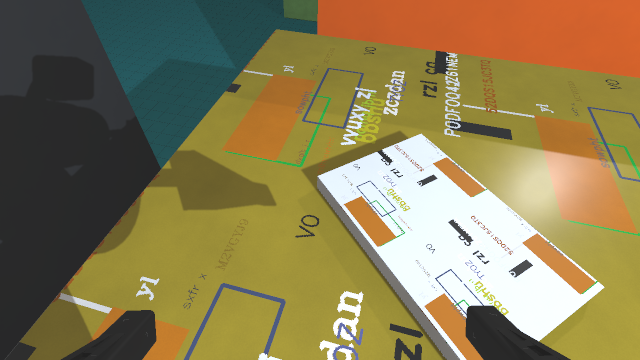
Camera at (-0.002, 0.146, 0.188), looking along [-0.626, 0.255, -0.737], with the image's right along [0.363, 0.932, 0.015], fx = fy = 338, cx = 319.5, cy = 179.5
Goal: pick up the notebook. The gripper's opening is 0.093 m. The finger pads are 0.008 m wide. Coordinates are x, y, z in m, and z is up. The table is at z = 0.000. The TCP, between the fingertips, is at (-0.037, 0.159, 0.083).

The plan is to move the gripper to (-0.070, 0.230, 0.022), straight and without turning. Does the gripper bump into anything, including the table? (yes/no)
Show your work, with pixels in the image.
Path of the gripper's tip: (312, 323) to (414, 257)
Height above the table: 0.083 m to 0.022 m
Nothing is in the way.
Answer: no

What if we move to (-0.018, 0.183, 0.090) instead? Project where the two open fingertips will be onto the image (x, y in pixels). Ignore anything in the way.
(247, 351) and (589, 345)

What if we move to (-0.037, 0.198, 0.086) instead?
(282, 278) and (565, 275)

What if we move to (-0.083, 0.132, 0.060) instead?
(101, 263) and (325, 261)

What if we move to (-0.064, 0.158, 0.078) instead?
(154, 259) and (411, 257)

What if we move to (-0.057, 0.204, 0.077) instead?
(282, 236) and (521, 234)
